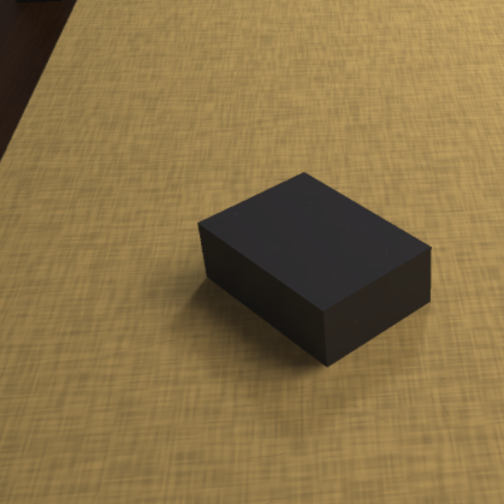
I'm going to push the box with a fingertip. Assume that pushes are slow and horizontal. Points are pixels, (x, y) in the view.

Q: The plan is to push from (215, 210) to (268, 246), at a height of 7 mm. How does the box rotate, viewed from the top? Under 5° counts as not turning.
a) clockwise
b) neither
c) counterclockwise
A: b
